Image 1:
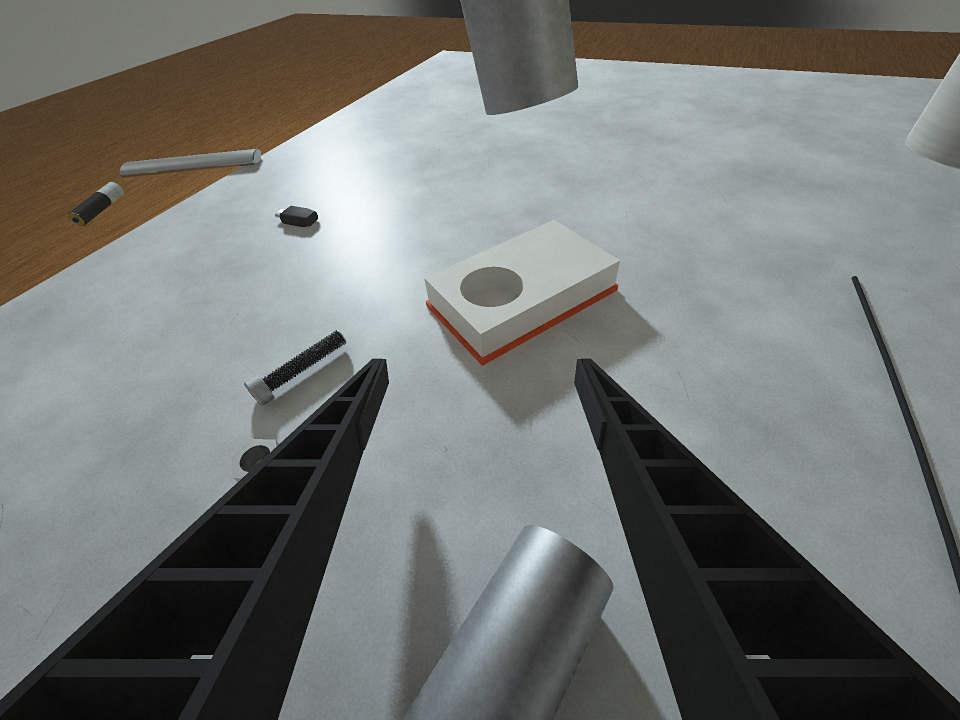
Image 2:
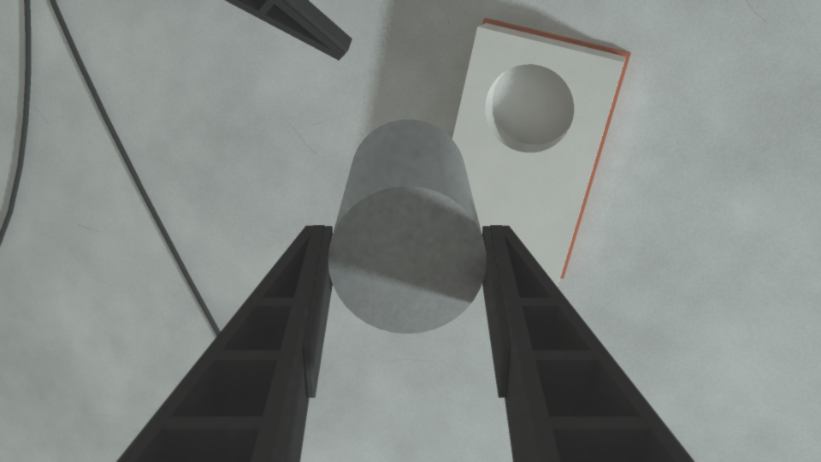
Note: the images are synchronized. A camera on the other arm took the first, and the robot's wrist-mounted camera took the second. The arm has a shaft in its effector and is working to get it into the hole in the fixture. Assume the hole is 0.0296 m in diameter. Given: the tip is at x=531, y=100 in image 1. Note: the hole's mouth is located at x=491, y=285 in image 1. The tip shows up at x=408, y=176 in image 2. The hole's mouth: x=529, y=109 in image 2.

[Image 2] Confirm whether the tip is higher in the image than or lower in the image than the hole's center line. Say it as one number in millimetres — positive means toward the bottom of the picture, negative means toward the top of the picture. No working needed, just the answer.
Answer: 3.6
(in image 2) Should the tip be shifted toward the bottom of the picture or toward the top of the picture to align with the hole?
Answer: Up
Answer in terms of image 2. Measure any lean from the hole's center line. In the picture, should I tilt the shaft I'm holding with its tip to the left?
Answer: No
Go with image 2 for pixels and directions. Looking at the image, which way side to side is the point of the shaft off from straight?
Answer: Left
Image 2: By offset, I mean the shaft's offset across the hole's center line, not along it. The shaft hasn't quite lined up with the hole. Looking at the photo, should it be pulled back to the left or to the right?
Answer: It should be pulled back to the right.
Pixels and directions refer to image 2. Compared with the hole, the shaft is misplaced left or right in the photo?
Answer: Left
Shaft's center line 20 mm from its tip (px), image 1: x=517, y=20
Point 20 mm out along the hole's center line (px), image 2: x=519, y=120
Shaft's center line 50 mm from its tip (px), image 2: x=407, y=245
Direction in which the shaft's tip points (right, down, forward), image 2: [0.00, -0.33, 0.94]
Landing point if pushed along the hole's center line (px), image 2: x=474, y=117
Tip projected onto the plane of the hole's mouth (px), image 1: x=526, y=298
